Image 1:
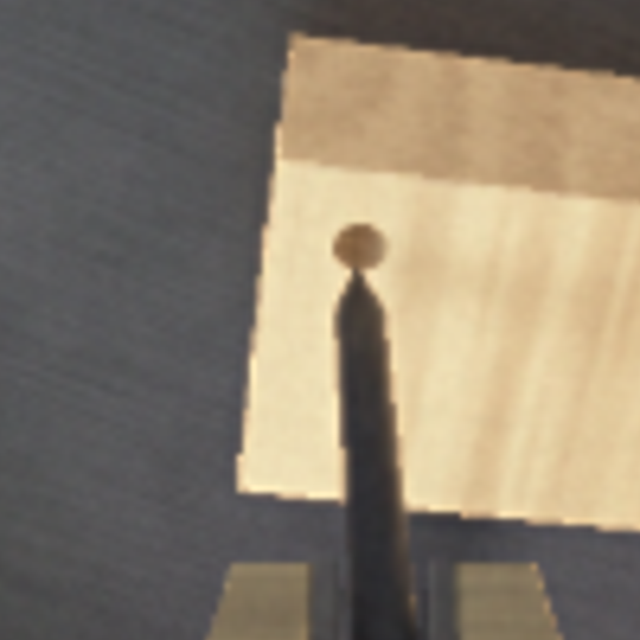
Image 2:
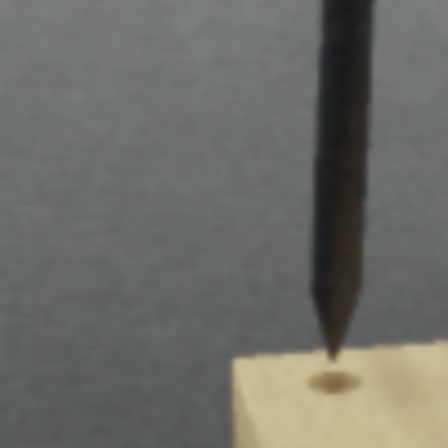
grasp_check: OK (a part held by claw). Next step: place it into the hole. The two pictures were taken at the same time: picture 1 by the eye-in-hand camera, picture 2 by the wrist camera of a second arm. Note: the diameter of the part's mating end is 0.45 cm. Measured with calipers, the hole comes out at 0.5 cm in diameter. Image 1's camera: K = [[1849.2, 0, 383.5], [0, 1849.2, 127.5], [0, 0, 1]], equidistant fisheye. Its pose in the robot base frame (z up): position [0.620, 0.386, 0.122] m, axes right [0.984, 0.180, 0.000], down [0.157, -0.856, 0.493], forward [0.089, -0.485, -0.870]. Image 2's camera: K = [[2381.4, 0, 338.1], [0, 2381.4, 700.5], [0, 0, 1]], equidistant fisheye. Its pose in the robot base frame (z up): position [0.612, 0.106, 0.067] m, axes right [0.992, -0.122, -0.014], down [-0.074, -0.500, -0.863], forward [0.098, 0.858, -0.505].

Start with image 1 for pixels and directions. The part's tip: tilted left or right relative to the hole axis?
Left
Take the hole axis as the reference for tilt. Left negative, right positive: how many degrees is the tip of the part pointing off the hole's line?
-3°
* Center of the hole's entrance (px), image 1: [360, 247]
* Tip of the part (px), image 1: [356, 270]
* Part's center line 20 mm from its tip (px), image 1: [367, 413]
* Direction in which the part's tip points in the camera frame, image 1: [-0.06, -0.49, 0.87]
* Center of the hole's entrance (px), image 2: [334, 382]
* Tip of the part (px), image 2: [332, 361]
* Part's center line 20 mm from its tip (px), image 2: [342, 141]
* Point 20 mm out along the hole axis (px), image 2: [330, 164]
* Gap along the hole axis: 2.3 mm
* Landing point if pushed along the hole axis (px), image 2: [333, 386]
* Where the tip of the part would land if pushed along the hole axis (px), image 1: [356, 255]
